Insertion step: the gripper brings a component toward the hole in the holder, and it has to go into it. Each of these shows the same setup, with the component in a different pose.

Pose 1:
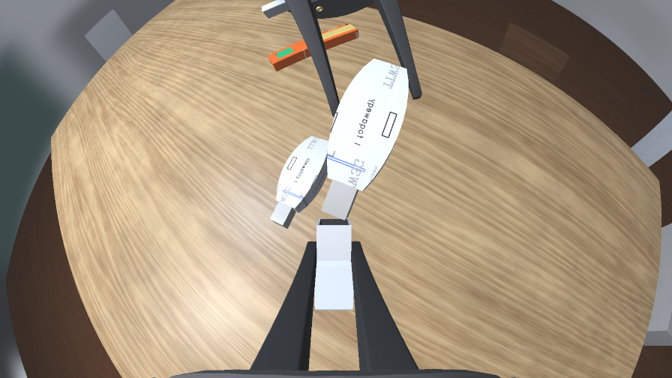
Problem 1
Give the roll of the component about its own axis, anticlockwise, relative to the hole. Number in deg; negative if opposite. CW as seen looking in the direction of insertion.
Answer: -11

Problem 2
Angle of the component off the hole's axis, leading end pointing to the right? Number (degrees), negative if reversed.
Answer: -21

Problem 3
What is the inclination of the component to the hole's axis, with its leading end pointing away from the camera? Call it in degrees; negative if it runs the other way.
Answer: +1

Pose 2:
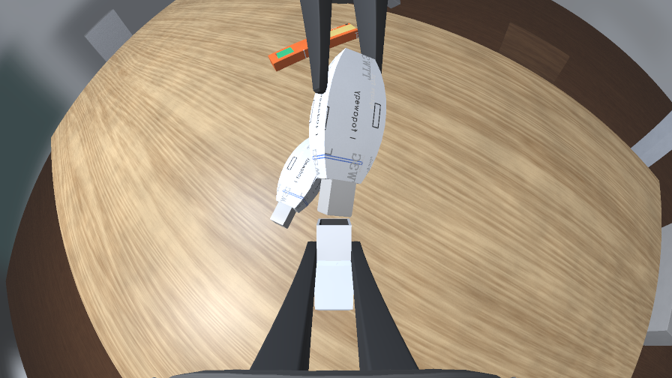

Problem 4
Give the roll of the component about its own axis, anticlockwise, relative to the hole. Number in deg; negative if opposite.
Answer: +25

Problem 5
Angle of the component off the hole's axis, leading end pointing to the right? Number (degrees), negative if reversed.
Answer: -8

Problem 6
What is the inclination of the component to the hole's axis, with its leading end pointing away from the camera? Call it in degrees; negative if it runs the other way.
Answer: -4

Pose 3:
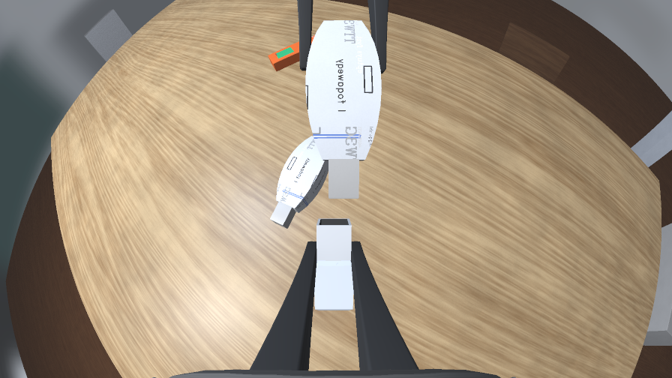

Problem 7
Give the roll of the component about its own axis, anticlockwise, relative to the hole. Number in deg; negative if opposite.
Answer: -2

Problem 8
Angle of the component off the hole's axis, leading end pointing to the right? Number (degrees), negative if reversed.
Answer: 0

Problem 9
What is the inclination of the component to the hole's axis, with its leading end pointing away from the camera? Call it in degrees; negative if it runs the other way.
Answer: 0

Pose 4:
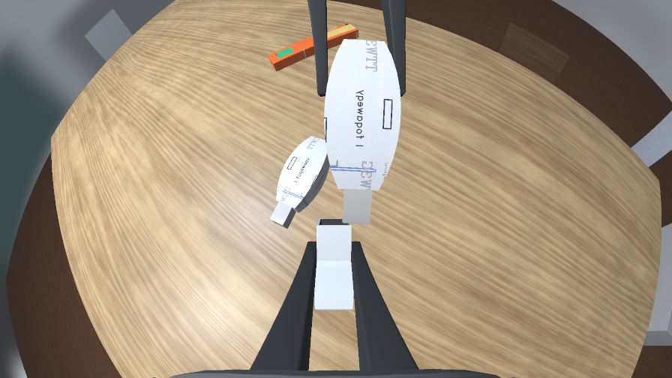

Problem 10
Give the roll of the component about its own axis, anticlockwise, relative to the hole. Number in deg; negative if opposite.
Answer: -3

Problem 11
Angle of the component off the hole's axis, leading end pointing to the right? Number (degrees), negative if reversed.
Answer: -2

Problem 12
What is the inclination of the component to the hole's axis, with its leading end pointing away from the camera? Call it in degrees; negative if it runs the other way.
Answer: +10

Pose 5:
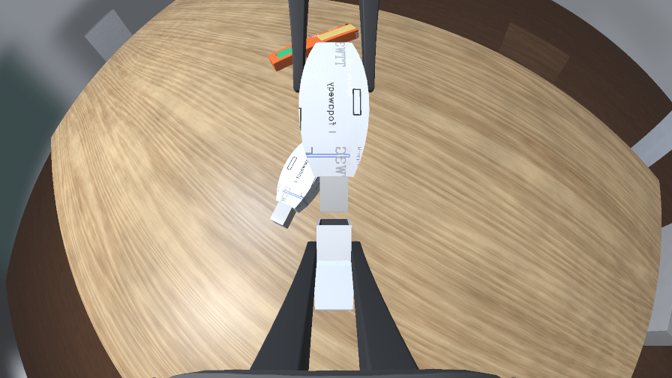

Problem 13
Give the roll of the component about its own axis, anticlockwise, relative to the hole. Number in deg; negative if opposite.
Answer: 0

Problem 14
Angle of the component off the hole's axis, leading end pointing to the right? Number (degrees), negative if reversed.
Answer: 0

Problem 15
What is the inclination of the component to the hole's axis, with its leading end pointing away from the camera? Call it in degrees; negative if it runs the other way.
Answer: 0

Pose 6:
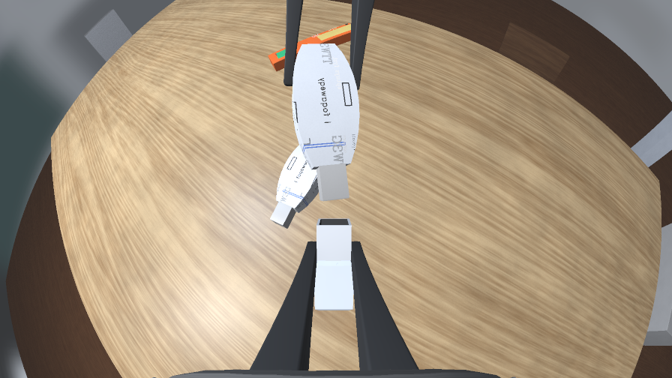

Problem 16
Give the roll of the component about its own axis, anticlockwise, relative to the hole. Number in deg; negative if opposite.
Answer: +10

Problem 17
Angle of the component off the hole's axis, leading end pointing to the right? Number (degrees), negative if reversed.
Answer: +6

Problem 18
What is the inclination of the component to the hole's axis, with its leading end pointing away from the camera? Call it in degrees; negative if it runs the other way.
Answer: -5

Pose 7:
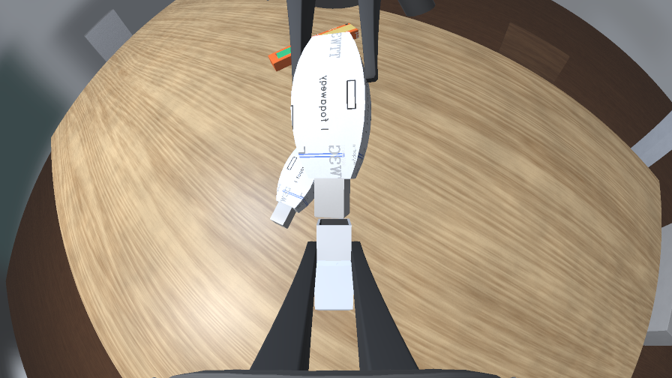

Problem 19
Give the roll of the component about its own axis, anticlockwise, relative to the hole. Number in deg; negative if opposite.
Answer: -15

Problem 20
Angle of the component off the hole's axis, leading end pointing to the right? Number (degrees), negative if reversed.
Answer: 0

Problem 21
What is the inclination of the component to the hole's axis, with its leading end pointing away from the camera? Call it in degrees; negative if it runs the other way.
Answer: -1

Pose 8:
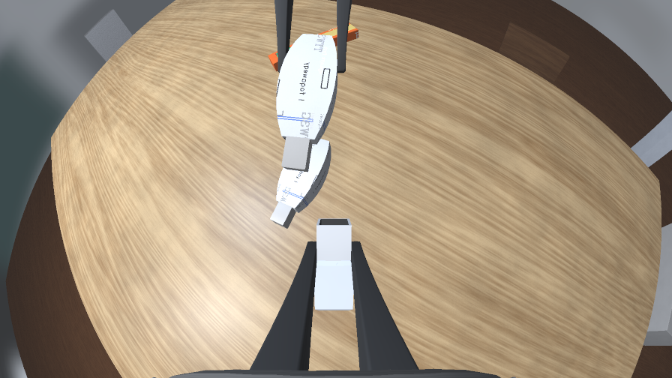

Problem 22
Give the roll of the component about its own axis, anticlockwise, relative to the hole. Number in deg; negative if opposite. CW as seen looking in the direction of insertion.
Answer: -2

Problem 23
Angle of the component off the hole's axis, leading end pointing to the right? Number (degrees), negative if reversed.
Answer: -8

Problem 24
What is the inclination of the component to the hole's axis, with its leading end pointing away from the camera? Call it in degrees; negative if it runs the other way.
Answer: -5
